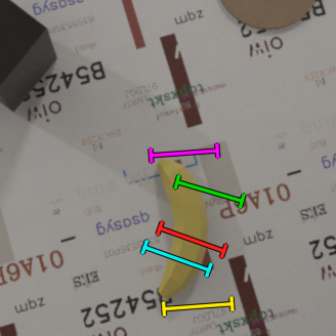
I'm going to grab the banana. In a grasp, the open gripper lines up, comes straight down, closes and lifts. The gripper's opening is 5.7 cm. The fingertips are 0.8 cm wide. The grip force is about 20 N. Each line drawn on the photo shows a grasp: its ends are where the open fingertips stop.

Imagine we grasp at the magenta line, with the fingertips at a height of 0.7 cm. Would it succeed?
No.
